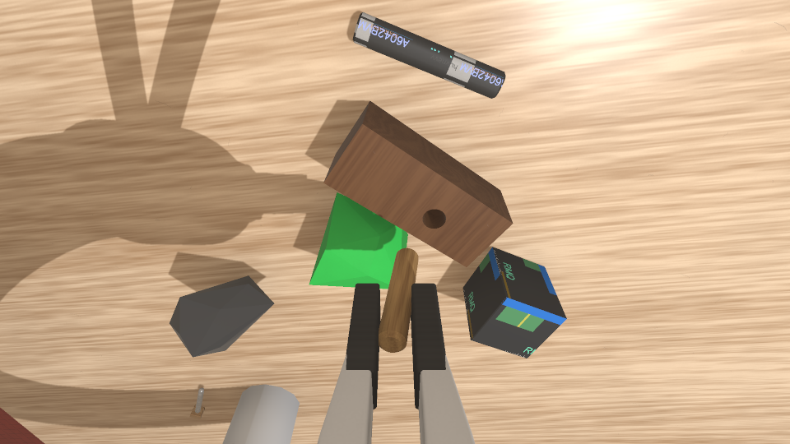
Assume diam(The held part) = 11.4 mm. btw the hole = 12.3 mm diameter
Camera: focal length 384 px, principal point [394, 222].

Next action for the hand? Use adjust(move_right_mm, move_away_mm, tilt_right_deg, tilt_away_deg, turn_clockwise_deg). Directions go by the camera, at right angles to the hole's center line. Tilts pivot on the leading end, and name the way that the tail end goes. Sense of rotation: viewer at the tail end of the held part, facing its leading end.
adjust(14.0, -9.9, 5, 5, 0)
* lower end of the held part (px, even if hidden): [407, 255]
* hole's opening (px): [434, 219]
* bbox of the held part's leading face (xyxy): [399, 249, 415, 262]
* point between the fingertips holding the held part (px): [395, 301]
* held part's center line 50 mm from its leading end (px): [394, 328]
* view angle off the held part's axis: 35 degrees

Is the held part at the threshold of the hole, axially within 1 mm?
no
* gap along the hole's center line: 1.78 cm
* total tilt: 7 degrees
